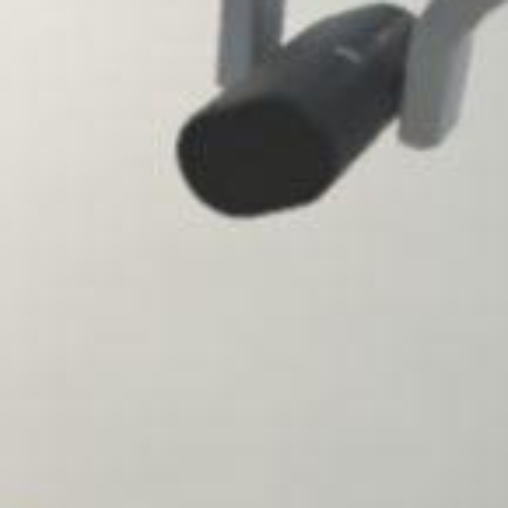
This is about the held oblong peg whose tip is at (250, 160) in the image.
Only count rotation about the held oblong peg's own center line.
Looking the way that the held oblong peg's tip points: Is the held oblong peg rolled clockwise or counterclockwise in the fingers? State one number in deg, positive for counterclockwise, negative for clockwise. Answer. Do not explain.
-31
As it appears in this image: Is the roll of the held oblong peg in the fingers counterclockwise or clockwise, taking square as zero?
counterclockwise
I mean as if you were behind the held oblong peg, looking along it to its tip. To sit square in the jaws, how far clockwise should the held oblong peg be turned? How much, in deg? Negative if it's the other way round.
-31
